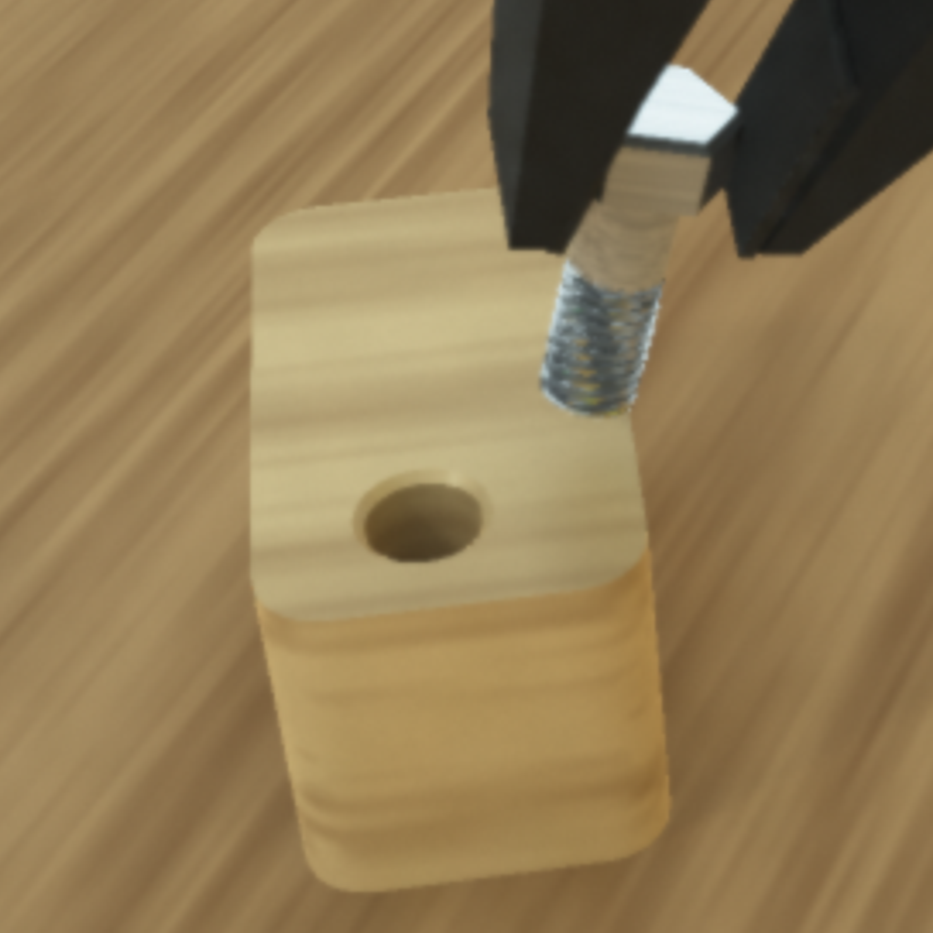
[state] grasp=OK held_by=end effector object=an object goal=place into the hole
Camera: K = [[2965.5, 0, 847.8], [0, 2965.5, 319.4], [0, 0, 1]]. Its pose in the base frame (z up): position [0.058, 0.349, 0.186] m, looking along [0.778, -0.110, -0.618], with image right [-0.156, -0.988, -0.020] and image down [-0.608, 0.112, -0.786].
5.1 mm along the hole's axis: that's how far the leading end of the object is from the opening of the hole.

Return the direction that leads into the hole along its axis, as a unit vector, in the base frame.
[0.00, 0.00, -1.00]

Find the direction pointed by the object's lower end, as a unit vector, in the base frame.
[-0.05, 0.27, -0.96]

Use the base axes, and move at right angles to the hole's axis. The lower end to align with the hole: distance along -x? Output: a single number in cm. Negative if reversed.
0.65

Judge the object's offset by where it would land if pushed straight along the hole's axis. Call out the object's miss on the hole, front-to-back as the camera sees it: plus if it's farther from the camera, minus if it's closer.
+6.4 mm

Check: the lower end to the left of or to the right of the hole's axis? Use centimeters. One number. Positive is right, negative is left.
1.39

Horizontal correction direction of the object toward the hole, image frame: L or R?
L

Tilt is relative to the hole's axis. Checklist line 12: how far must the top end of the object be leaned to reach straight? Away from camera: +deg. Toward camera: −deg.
-3°

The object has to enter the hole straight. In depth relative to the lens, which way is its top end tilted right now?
Away from the lens
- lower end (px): (586, 392)
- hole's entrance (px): (422, 514)
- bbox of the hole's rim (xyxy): [363, 475, 482, 555]
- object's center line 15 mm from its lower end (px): (623, 235)
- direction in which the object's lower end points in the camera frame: [-0.24, 0.82, 0.53]
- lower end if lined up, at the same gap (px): (415, 465)
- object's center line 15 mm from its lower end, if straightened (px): (571, 240)
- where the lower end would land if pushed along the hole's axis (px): (591, 441)
